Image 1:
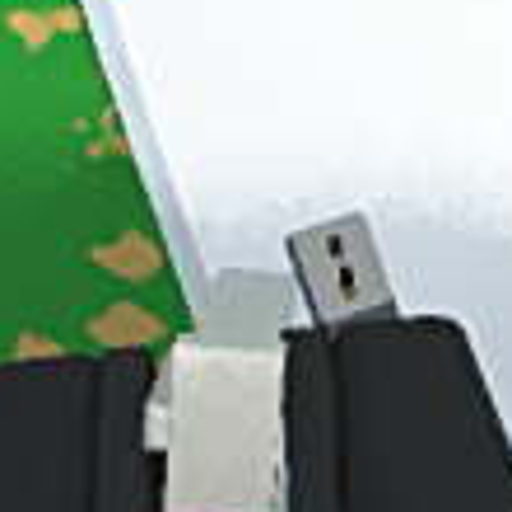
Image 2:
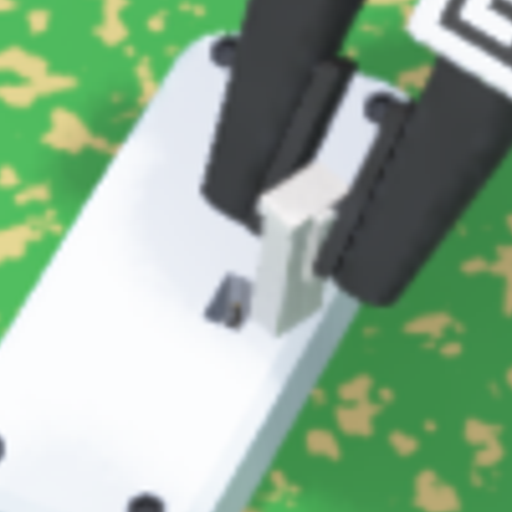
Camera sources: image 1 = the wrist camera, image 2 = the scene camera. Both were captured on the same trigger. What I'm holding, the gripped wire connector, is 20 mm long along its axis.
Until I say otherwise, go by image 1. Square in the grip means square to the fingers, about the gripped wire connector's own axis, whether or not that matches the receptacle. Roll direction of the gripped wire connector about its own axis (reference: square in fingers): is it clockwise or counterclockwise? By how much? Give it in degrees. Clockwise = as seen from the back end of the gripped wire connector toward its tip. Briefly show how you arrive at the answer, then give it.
Across its tip, its midline runs from (214, 325) to (292, 332)
Square in the fingers, that would run from (214, 333) to (292, 324)
So it's rolled about 12° clockwise
So: Clockwise, 12°
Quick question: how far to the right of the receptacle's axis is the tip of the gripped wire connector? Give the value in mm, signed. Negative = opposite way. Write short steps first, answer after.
Tip at (253, 329), receptacle at (343, 283)
Gap along the axis ≈ 0.3 mm
Pushed straight in, it lands at (253, 327)
Its miss has a component of 90.7 px left
Scale that way ≈ 17.48 px/mm
Offset = 90.7 / 17.48 = 5.2 mm
So: -5.2
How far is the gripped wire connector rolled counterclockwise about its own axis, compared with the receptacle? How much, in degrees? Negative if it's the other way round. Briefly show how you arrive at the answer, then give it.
Across its tip, its midline runs from (214, 325) to (292, 332)
Matched to the receptacle, that would run from (216, 341) to (290, 316)
So it's rolled about 24° clockwise
So: -24
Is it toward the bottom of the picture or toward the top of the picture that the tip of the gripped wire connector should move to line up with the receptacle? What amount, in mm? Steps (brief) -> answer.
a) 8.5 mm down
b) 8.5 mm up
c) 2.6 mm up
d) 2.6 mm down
Tip at (253, 329), receptacle at (343, 283)
Gap along the axis ≈ 0.3 mm
Pushed straight in, it lands at (253, 327)
Its miss has a component of 43.8 px toward the bottom of the picture
Scale that way ≈ 17.17 px/mm
Offset = 43.8 / 17.17 = 2.6 mm
So: c
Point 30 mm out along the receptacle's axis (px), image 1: (361, 434)
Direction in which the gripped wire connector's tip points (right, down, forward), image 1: [-0.07, -0.06, 1.00]
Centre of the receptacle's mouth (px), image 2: (234, 302)
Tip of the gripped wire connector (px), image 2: (284, 313)
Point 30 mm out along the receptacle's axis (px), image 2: (250, 116)
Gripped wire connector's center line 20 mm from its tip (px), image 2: (305, 195)
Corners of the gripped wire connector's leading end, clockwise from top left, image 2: (247, 316), (294, 285), (322, 311), (274, 342)
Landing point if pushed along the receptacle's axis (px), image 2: (284, 315)
